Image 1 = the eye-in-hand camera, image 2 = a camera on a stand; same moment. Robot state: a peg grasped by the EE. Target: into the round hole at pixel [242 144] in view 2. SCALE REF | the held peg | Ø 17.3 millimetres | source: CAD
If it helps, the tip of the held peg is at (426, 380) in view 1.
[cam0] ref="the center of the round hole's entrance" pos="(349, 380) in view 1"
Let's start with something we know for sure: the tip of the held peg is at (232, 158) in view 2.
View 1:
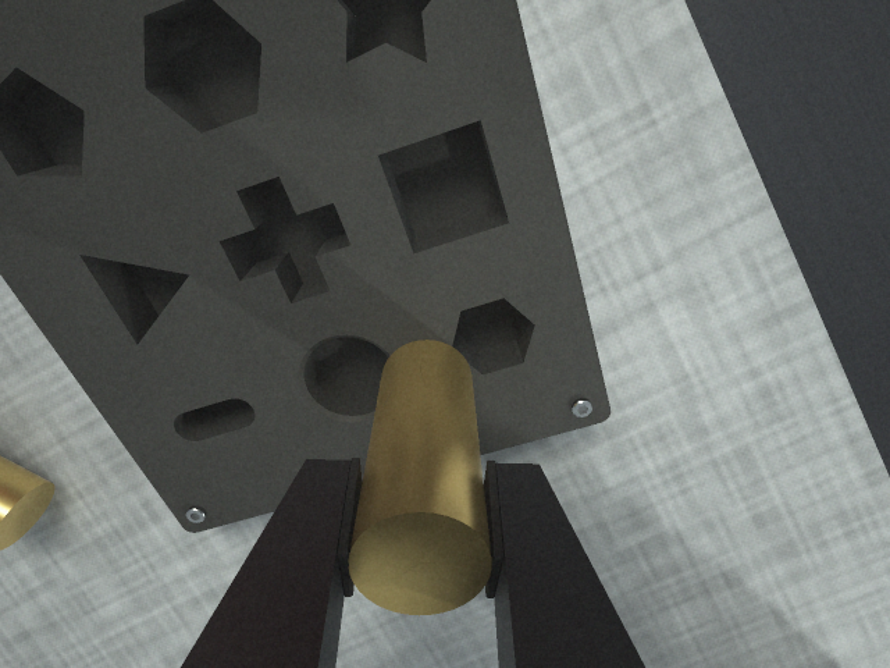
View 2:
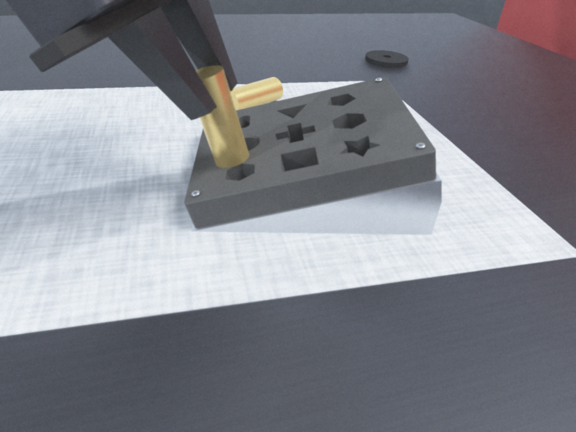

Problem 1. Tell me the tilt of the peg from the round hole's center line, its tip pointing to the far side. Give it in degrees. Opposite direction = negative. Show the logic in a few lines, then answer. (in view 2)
If it were straight, the peg would be seen about 63° from end-on
It's seen about 64° from end-on
Its tail end leans 64 - 63 = 1° to the far side, so its tip points to the near side
Answer: -1

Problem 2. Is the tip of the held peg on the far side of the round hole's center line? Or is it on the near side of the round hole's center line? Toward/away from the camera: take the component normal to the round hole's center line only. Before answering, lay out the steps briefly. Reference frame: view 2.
View 2: tip at (232, 158), round hole at (242, 144)
View 1: tip at (426, 380), round hole at (349, 380)
Let g be the gap along the axis, d the offset away from view 2's camera, and s the offset to the right in view 2
s ≈ -7.1 mm
In view 2 it looks -5.4 mm out along the axis: 0.9 g + 0.43 d + 0.01 s = -5.4
In view 1 it looks 14.1 mm across the axis (right is positive): -0.7 d - 0.72 s = 14.1
Solving: g = 0.2 mm, d = -12.8 mm
Answer: near side

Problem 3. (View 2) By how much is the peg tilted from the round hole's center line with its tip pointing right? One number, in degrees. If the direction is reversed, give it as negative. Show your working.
Tip at (232, 158)
30 mm back along its center line: (213, 102)
If it were straight, that would be at (213, 102)
The difference has a component of 0.2 px right
At about 2.18 px/mm, that's 0.2 / 2.18 = 0.1 mm
Its tail end leans asin(0.1 / 30) = 0° that way
Answer: 0

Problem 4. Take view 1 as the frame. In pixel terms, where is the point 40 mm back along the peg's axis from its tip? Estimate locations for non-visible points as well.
(421, 541)

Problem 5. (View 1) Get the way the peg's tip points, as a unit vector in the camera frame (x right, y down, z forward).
[-0.02, -0.44, 0.90]

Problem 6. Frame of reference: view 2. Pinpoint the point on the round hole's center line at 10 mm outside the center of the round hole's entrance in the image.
(237, 127)

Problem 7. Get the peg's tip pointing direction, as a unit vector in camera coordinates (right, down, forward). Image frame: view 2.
[0.21, 0.79, 0.58]

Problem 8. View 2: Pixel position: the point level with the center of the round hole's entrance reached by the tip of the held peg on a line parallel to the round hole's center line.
(232, 159)

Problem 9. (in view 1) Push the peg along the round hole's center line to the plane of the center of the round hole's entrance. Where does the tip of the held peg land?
(426, 379)
